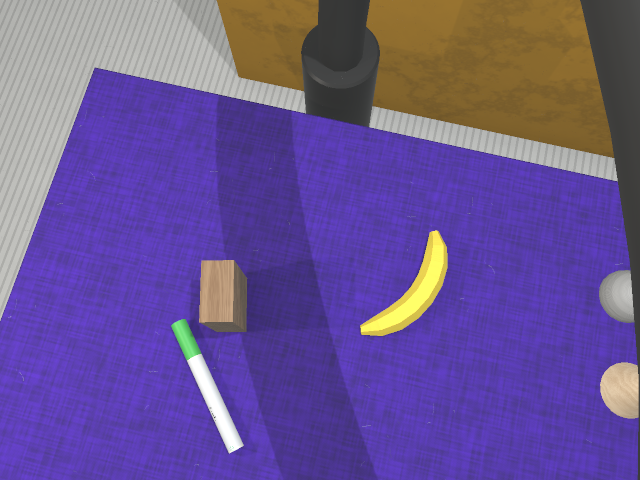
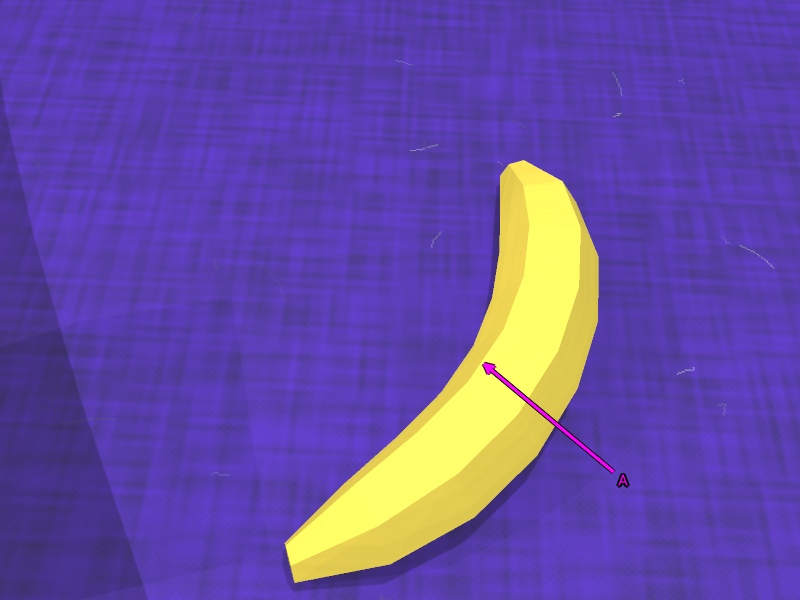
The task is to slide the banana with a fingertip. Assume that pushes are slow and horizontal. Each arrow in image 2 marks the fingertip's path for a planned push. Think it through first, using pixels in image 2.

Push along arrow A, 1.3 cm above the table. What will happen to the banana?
Center of mass: (498, 358)
Path: (612, 471) to (485, 364)
Looking along the push, its line passes 0.5 cm left of the center of mass.
Pushing on the left turns it clockwise.
Answer: It slides, and turns clockwise by about 20° (seen from above).
